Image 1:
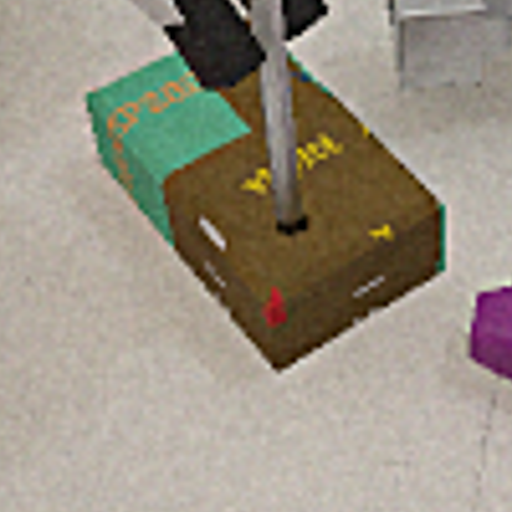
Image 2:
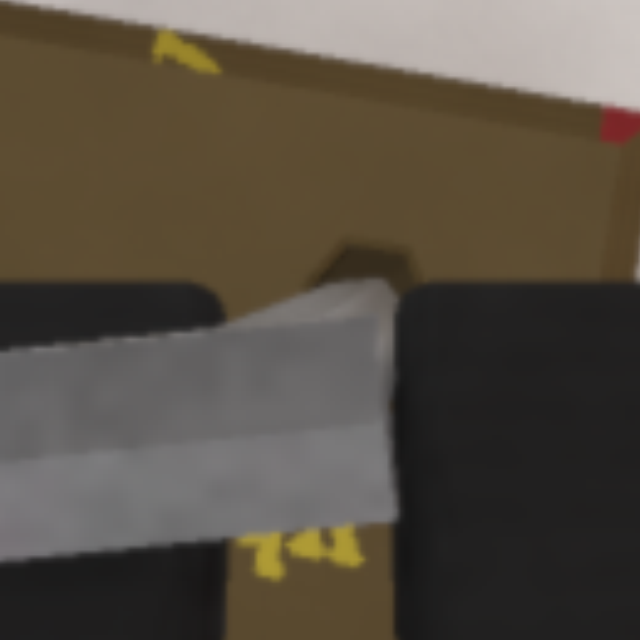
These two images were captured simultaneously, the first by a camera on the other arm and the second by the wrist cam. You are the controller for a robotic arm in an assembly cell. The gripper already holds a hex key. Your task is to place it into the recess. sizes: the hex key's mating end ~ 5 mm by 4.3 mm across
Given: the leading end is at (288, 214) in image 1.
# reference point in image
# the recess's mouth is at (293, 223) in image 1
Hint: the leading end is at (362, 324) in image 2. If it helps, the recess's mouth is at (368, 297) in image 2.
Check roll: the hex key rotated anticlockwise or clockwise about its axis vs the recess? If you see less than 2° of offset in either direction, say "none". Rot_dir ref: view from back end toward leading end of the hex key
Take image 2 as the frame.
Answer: Anticlockwise
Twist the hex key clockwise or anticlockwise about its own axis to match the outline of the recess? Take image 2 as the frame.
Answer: Clockwise
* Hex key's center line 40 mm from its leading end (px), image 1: (269, 45)
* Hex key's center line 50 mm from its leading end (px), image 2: (286, 409)
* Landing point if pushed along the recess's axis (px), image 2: (363, 323)
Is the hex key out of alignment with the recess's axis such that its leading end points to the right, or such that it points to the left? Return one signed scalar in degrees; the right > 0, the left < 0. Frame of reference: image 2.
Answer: 0
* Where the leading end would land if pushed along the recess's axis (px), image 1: (289, 219)
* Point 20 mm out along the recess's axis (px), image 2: (351, 311)
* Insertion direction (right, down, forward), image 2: [0.06, 0.12, 0.99]
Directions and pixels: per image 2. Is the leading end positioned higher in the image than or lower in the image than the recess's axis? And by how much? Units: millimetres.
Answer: Lower, 1.3 mm
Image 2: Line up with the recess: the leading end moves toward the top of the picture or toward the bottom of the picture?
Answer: Up
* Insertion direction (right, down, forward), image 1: [-0.02, 0.65, 0.76]
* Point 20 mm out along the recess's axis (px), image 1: (284, 145)
